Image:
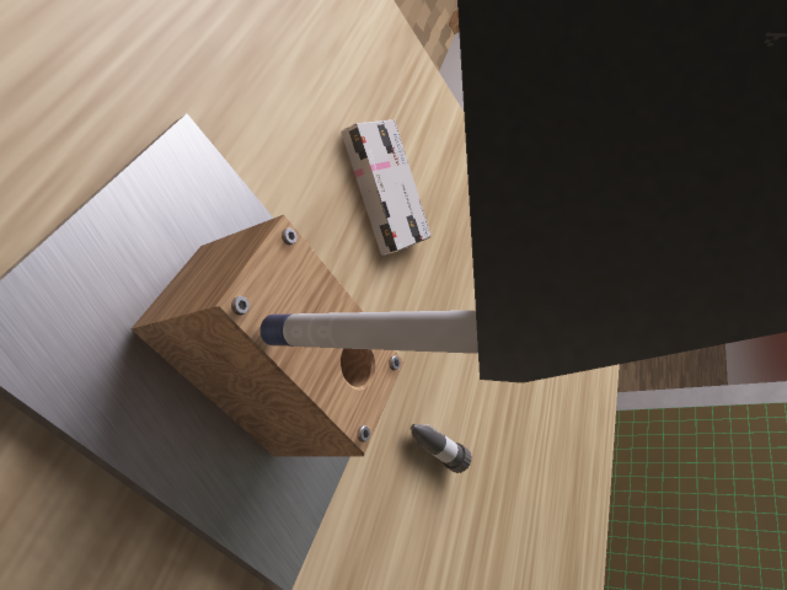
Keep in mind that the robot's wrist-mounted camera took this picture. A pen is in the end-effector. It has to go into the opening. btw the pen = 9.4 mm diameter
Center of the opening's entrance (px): (358, 363)
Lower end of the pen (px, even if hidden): (271, 329)
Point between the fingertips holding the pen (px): (501, 340)
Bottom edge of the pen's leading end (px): (271, 342)
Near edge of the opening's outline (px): (343, 367)
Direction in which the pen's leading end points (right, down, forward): [-0.75, 0.03, 0.66]
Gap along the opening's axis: 3 mm
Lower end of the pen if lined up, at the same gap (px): (365, 363)
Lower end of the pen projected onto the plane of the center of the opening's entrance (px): (264, 331)
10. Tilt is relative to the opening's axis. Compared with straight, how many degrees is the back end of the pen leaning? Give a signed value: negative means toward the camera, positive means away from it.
-4°
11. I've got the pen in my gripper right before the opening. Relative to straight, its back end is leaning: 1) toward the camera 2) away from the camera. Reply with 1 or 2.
1
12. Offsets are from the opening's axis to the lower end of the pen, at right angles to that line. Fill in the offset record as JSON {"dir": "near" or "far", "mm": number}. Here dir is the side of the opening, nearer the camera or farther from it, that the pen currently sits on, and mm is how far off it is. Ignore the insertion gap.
{"dir": "near", "mm": 40}
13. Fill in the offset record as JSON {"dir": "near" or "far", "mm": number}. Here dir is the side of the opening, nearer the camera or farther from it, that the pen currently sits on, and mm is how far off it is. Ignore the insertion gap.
{"dir": "near", "mm": 40}
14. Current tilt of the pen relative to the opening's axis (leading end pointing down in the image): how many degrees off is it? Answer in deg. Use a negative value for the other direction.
-8
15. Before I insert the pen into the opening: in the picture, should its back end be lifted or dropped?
Lifted
